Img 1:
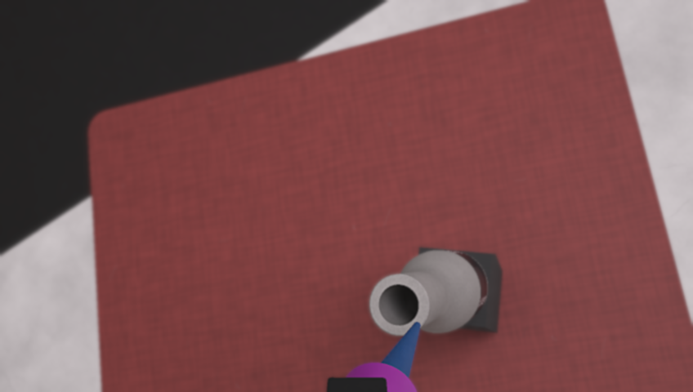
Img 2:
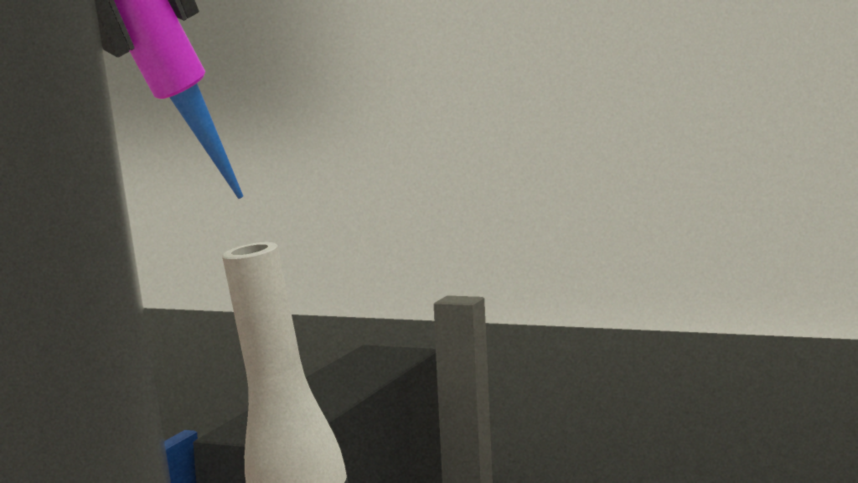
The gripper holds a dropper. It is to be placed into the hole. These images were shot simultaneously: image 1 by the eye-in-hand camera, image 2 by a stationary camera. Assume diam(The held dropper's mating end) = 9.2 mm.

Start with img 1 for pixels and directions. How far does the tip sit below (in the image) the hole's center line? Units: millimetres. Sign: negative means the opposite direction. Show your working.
Tip at (417, 325), hole at (398, 304)
Gap along the axis ≈ 18.1 mm
Pushed straight in, it lands at (428, 318)
Its miss has a component of 13.1 px toward the bottom of the picture
Scale that way ≈ 3.62 px/mm
Offset = 13.1 / 3.62 = 3.6 mm
=> 3.6
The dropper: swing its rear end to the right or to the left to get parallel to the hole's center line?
Right
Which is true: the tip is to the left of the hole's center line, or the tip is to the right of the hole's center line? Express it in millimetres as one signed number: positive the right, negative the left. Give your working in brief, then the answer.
Tip at (417, 325), hole at (398, 304)
Gap along the axis ≈ 18.1 mm
Pushed straight in, it lands at (428, 318)
Its miss has a component of 30.0 px to the right
Scale that way ≈ 3.54 px/mm
Offset = 30.0 / 3.54 = 8.5 mm
=> 8.5
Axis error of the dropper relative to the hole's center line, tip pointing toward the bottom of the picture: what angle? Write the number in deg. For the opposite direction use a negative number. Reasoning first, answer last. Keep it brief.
Tip at (417, 325)
30 mm back along its center line: (389, 381)
If it were straight, that would be at (391, 339)
The difference has a component of 42.8 px toward the bottom of the picture
At about 4.84 px/mm, that's 42.8 / 4.84 = 8.8 mm
Its rear end leans asin(8.8 / 30) = 17° that way, so its tip points toward the top of the picture
=> -17
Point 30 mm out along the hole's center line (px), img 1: (373, 313)
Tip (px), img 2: (240, 197)
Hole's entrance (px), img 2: (249, 249)
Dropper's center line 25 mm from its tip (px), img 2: (201, 124)
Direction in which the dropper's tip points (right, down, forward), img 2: [0.41, 0.84, 0.36]
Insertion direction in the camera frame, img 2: [0.16, 0.96, 0.23]
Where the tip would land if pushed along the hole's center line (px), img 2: (252, 255)
